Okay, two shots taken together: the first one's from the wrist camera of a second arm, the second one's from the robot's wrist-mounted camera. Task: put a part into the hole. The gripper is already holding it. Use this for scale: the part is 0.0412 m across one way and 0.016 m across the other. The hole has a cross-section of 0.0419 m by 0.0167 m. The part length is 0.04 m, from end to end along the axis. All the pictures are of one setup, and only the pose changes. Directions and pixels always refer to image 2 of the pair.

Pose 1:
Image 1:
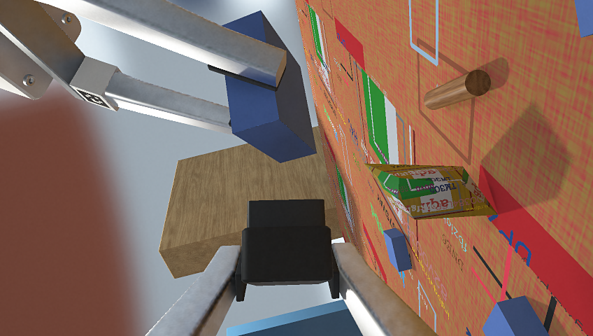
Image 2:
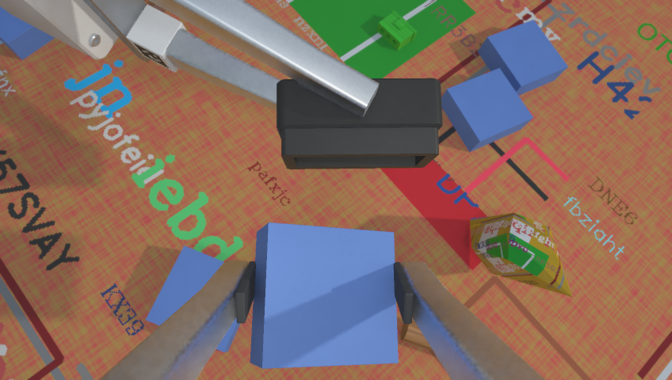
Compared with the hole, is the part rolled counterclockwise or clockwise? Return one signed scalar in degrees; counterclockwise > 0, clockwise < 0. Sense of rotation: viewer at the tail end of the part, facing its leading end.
-21

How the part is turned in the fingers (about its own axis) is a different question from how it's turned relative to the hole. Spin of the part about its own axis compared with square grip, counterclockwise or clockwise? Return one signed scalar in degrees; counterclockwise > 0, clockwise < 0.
-21

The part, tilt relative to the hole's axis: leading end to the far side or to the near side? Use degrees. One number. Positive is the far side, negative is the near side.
+8
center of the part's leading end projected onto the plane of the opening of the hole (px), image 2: [324, 161]
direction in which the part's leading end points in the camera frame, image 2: [0.00, -0.96, 0.27]

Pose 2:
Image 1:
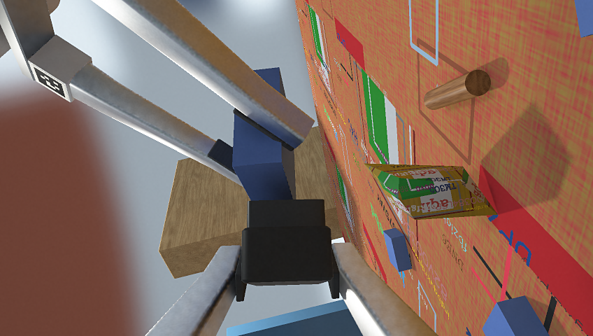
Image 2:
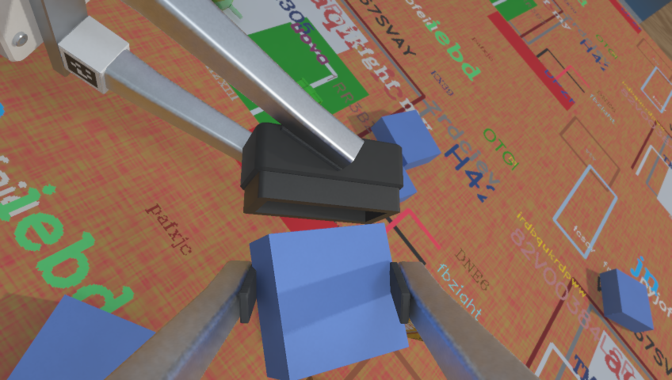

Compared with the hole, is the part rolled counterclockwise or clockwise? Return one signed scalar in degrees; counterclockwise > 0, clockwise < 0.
-7

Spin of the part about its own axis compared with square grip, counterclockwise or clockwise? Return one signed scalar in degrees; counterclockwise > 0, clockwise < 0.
-29

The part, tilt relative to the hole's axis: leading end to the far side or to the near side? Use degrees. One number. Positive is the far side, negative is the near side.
-3
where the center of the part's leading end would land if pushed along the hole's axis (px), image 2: [319, 207]
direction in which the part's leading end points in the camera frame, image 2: [-0.17, -0.96, 0.20]

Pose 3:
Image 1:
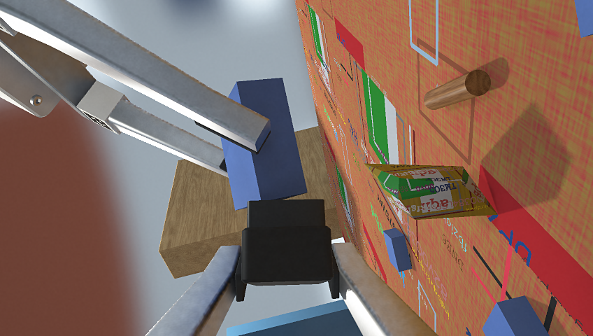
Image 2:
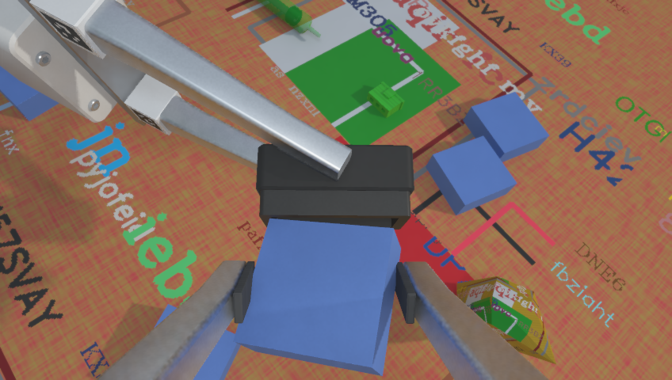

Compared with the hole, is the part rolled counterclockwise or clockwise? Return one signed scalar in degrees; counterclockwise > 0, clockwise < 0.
+18

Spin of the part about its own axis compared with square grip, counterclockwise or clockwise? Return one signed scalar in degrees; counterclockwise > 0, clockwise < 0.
+17

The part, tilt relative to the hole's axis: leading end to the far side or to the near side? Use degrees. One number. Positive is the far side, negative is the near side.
+11
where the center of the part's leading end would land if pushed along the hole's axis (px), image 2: [335, 218]
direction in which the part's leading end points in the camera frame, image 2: [0.20, -0.87, 0.45]

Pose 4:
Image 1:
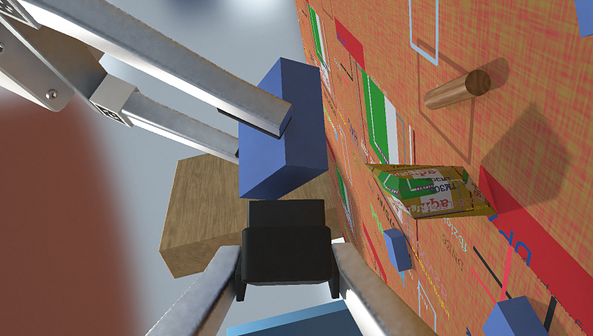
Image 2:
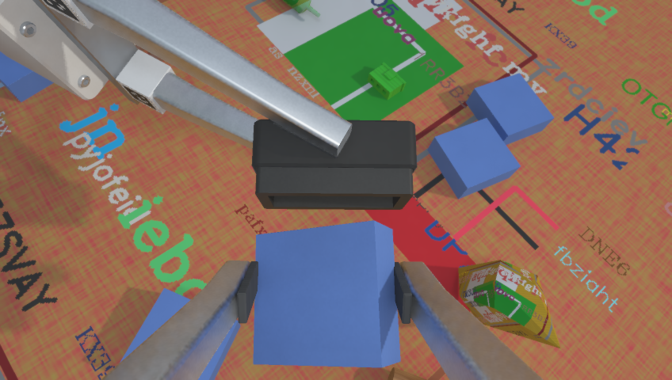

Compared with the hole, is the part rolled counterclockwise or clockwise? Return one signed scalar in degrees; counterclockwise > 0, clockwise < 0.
+27

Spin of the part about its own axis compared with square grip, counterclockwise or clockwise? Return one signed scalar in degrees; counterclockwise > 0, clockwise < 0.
+27

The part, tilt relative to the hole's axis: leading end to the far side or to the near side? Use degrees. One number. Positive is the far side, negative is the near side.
+2
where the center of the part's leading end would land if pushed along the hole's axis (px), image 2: [323, 200]
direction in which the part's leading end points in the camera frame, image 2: [-0.03, -0.96, 0.27]

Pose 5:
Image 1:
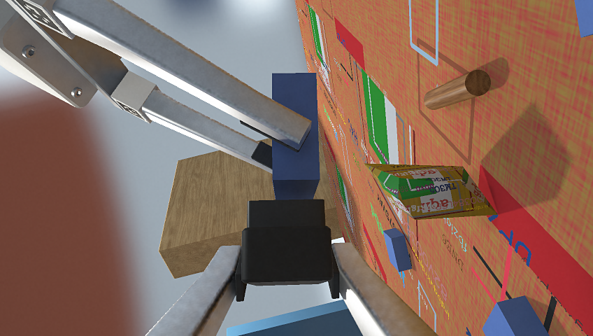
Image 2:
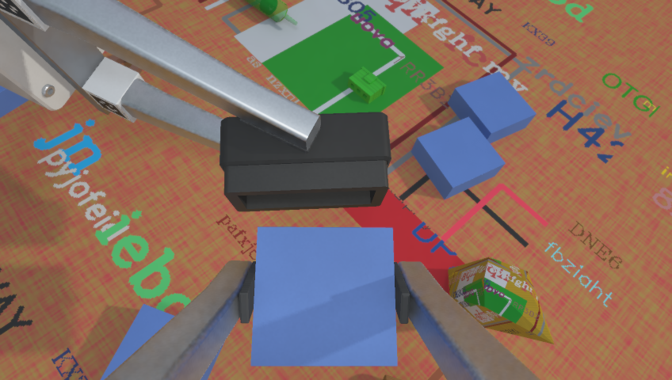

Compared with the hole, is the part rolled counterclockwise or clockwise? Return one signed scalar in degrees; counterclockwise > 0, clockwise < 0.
0

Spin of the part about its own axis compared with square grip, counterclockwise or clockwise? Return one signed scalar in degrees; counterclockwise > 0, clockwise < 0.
0

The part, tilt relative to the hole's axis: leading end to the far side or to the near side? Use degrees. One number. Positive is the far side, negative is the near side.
-1
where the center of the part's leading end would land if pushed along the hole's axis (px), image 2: [324, 202]
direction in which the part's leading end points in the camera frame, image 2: [0.00, -0.96, 0.27]

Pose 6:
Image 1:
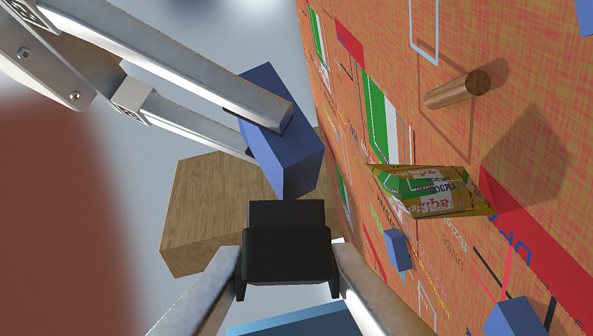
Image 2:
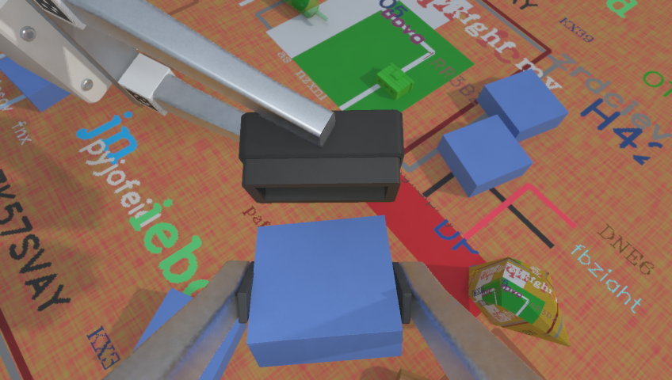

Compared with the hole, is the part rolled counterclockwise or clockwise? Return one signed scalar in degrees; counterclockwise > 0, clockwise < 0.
+2

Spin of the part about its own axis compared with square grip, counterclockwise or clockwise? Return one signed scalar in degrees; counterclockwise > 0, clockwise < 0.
+6

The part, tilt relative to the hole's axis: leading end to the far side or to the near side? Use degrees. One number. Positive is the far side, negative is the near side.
+28
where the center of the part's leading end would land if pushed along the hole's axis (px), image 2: [323, 198]
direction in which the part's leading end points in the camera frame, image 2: [-0.04, -0.72, 0.69]
